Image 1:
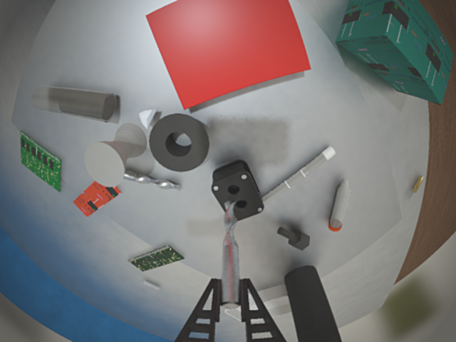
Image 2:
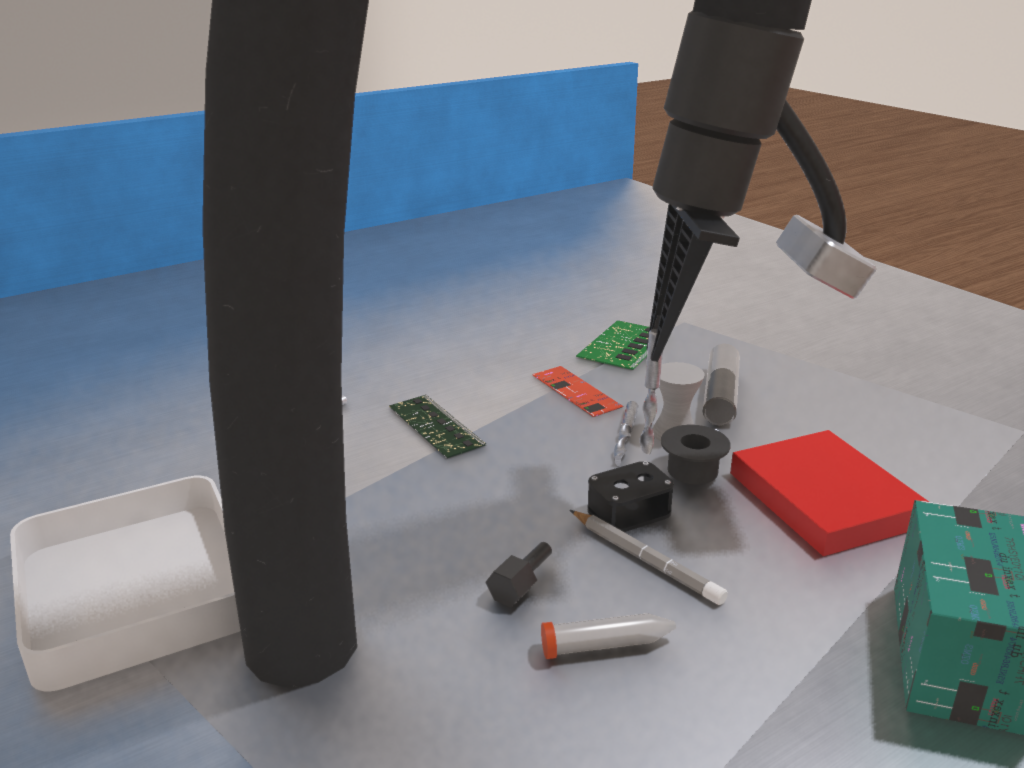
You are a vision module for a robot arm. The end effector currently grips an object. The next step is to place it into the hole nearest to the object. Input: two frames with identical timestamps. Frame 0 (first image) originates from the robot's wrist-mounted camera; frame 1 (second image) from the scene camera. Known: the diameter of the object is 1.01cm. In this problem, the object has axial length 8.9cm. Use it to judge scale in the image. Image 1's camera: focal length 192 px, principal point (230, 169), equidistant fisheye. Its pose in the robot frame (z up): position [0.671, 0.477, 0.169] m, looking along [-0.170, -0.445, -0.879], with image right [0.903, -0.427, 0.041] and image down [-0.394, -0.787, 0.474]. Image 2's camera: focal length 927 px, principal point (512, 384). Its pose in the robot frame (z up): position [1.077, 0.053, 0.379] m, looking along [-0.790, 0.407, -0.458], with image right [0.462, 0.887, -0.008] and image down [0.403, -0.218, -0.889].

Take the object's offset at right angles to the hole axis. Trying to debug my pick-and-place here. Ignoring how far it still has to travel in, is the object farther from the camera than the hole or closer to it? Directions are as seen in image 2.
Farther
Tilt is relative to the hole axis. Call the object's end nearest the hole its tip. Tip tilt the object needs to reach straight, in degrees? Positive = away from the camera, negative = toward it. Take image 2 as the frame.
+3°
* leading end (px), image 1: (230, 202)
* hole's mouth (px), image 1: (233, 190)
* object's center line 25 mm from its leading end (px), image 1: (230, 223)
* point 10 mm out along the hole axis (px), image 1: (234, 196)
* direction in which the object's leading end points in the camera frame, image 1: [0.00, -0.45, 0.90]
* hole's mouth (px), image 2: (644, 476)
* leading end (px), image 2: (645, 451)
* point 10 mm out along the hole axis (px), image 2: (645, 464)
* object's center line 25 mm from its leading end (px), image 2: (648, 418)
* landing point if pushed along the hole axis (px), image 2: (644, 473)
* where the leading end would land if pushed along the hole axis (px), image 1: (229, 190)
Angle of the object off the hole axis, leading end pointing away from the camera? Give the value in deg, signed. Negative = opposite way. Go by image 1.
2
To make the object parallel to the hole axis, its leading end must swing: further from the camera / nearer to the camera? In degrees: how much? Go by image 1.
2° nearer
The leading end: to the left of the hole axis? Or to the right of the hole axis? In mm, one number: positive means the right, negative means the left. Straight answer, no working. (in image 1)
-3.7
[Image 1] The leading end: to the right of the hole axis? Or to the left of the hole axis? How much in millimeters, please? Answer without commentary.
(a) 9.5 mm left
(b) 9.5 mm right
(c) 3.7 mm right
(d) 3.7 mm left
d
